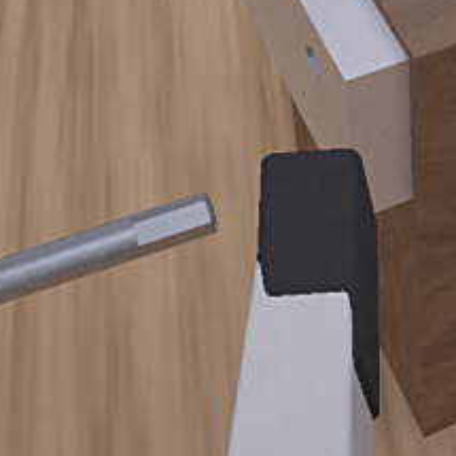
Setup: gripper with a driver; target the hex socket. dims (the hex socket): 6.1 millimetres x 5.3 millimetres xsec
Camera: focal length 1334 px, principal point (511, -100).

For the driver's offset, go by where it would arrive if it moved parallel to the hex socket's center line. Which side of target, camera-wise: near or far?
Near.

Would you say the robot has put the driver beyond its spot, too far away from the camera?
No

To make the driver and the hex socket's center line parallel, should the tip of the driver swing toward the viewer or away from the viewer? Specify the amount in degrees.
11.7° away

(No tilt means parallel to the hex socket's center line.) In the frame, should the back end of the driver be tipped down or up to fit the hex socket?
down
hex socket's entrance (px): (312, 62)
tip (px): (212, 211)
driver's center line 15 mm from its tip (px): (102, 247)
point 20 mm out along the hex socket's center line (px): (183, 105)
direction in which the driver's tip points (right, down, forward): [0.94, -0.28, 0.17]
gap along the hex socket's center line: 22 mm
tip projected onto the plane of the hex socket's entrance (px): (363, 155)
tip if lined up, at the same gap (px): (170, 109)
